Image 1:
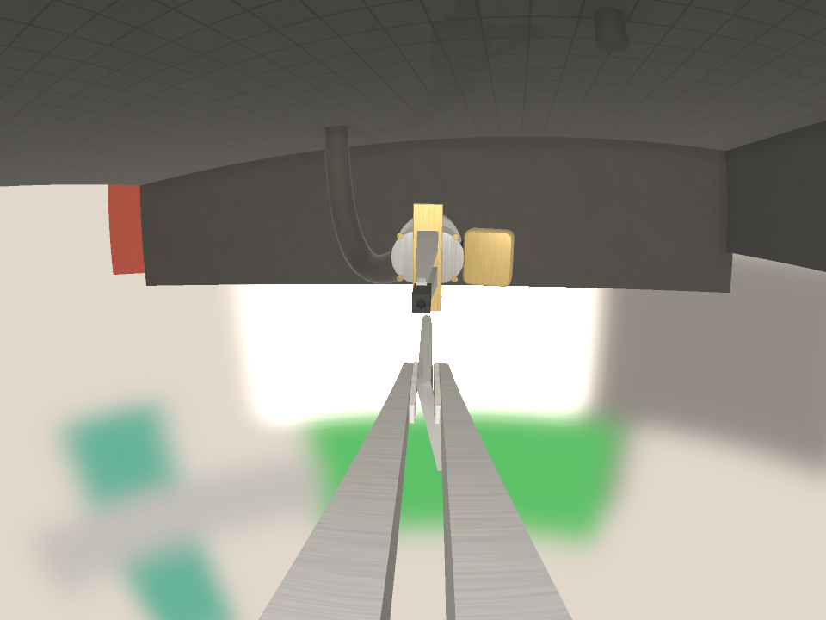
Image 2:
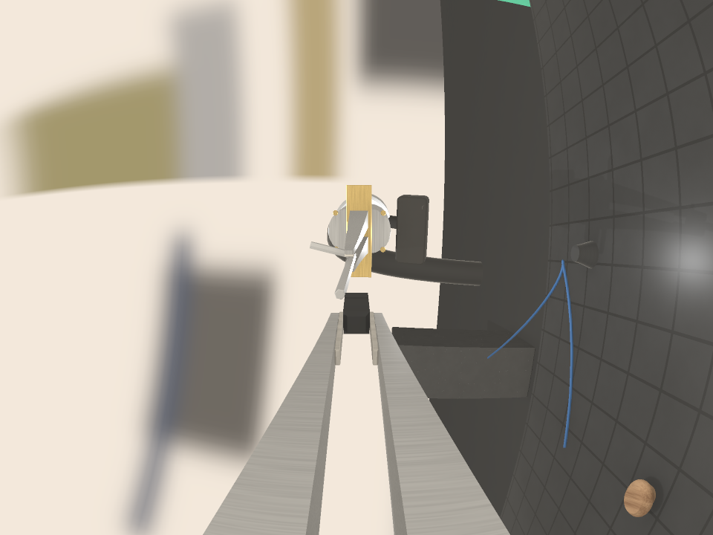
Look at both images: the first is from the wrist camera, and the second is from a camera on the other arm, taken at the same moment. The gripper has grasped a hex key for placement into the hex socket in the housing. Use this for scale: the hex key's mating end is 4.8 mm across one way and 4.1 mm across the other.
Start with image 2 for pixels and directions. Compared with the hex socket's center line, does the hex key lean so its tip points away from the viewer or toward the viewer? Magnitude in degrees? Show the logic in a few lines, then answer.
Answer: Tip at x=339, y=294
50 mm back along its center line: x=349, y=266
If it were straight, that would be at x=344, y=267
The difference has a component of 2.2 px toward the viewer
At about 1.76 px/mm, that's 2.2 / 1.76 = 1.2 mm
Its back end leans asin(1.2 / 50) = 1° that way, so its tip points away from the viewer
Answer: away, 1°

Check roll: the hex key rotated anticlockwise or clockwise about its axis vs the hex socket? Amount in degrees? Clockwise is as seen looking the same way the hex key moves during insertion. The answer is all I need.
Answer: anticlockwise, 14°

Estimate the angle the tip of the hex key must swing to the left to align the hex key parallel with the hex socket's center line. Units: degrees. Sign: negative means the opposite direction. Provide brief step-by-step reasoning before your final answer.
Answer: Tip at x=339, y=294
50 mm back along its center line: x=349, y=266
If it were straight, that would be at x=344, y=267
The difference has a component of 5.0 px to the right
At about 1.81 px/mm, that's 5.0 / 1.81 = 2.8 mm
Its back end leans asin(2.8 / 50) = 3° that way, so its tip points to the left
Answer: -3

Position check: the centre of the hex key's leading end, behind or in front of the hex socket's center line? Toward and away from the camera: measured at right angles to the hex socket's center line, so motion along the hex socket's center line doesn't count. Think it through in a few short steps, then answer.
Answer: Image 2: tip at x=339, y=294, hex socket at x=356, y=302
Image 1: tip at x=426, y=319, hex socket at x=421, y=303
Let g be the gap along the axis, d the offset away from image 2's camera, and s the offset to the right in image 2
s ≈ -7.1 mm
In image 2 it looks 3.3 mm out along the axis: 0.32 g - 0.95 d - 0.07 s = 3.3
In image 1 it looks 6.8 mm out along the axis: 0.26 g + 0.2 d - 0.94 s = 6.8
Solving: g = 2.2 mm, d = -2.2 mm
Answer: in front
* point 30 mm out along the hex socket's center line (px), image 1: x=418, y=323
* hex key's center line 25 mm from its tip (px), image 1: x=426, y=334
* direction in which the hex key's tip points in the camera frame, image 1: [0.04, -0.22, 0.97]
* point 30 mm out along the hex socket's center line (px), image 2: x=356, y=283
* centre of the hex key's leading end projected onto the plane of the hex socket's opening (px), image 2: x=339, y=296
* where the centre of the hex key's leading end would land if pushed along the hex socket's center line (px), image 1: x=426, y=318
